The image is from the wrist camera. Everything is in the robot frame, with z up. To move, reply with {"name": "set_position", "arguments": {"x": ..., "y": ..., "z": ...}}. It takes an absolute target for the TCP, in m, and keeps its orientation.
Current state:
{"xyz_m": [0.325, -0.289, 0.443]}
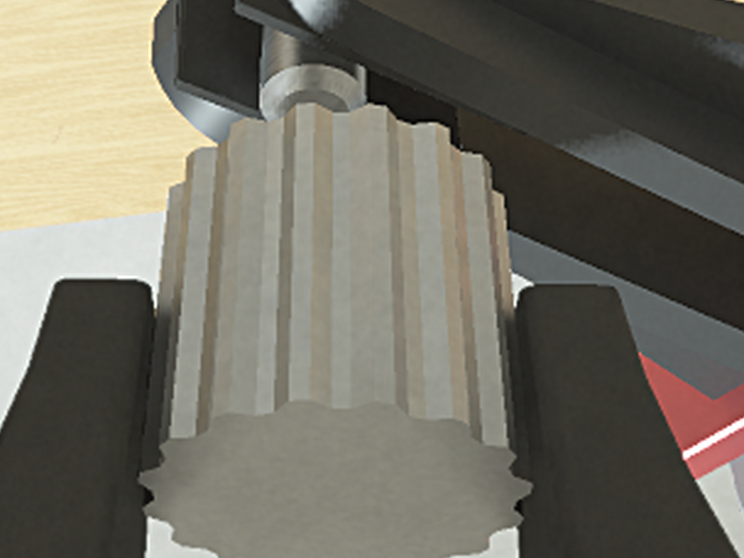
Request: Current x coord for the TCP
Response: 0.325
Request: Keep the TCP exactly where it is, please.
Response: {"name": "set_position", "arguments": {"x": 0.325, "y": -0.289, "z": 0.443}}
